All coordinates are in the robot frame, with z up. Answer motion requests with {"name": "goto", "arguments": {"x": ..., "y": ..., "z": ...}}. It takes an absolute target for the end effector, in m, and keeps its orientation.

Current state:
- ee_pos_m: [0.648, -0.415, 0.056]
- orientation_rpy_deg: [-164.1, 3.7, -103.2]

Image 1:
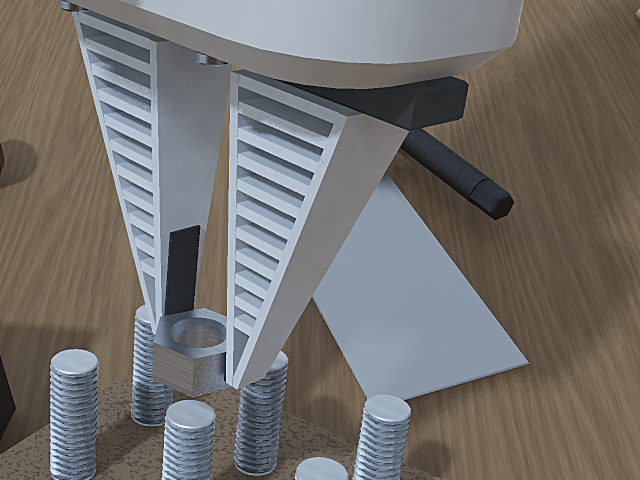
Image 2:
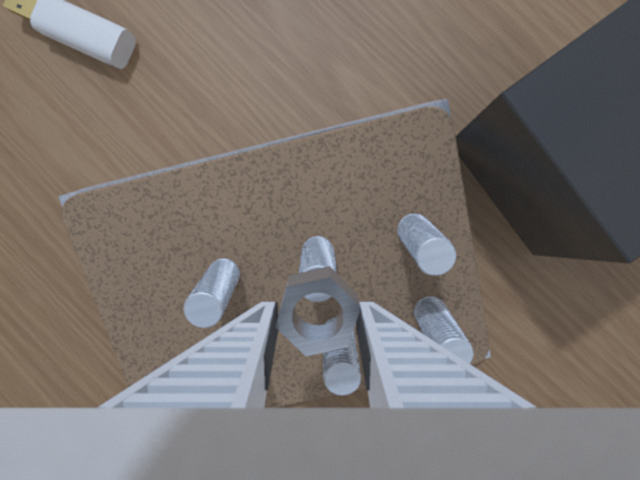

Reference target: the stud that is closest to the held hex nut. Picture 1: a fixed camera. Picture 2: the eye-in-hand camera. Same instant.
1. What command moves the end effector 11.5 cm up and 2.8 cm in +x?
{"name": "goto", "arguments": {"x": 0.676, "y": -0.415, "z": 0.171}}
